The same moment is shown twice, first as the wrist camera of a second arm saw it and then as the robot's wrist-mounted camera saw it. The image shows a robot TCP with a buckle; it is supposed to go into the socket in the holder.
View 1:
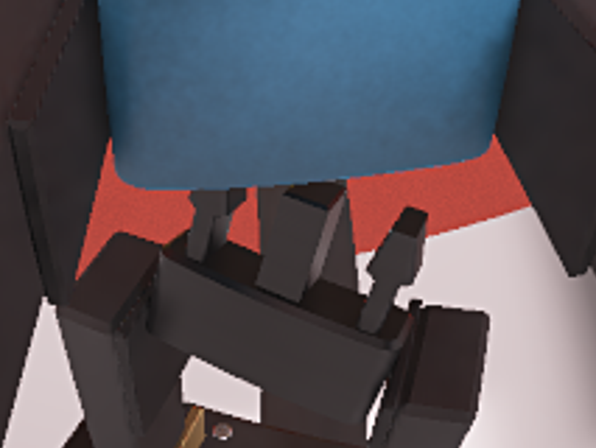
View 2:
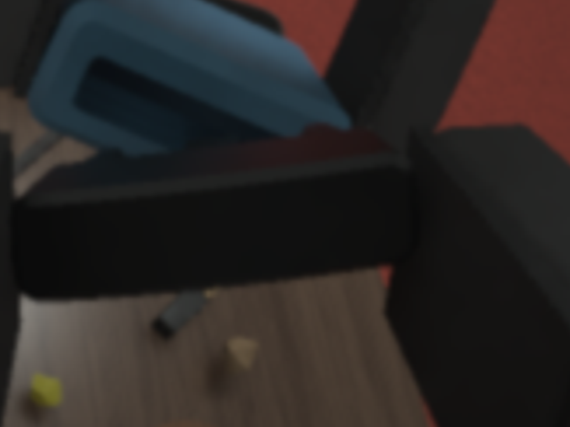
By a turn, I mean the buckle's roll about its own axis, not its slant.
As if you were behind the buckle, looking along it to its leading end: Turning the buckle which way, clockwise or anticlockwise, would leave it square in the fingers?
Clockwise
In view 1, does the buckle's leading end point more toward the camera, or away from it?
Toward
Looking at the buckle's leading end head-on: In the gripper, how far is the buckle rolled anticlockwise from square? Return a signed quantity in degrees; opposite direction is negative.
-7
